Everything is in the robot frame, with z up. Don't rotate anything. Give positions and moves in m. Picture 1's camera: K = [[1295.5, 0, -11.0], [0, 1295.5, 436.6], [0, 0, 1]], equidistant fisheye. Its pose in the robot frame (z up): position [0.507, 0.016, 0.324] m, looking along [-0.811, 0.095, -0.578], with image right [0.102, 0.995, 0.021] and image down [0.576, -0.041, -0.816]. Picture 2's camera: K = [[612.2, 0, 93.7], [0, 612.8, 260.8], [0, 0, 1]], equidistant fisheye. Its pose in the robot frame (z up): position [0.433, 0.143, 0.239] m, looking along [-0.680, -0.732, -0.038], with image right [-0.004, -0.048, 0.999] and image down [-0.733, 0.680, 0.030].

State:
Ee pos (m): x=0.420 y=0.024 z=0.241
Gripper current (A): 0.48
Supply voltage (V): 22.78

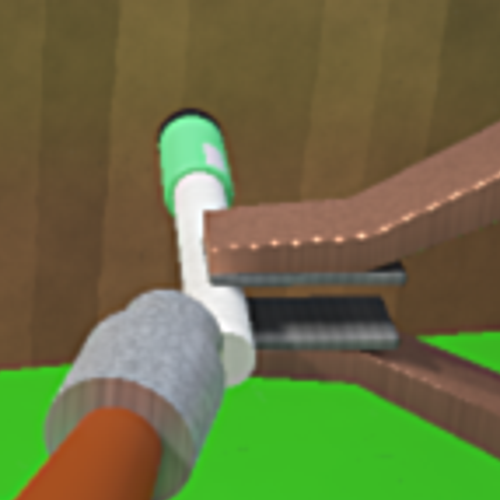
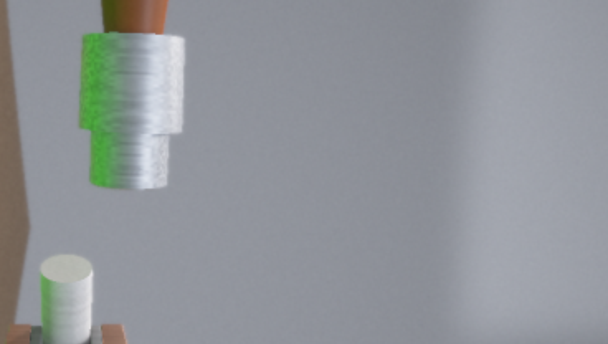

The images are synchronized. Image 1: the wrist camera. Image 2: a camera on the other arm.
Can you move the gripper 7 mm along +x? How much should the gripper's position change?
x=0.007 y=0.000 z=0.000
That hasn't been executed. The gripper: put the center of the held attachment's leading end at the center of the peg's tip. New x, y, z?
x=0.409 y=0.035 z=0.231
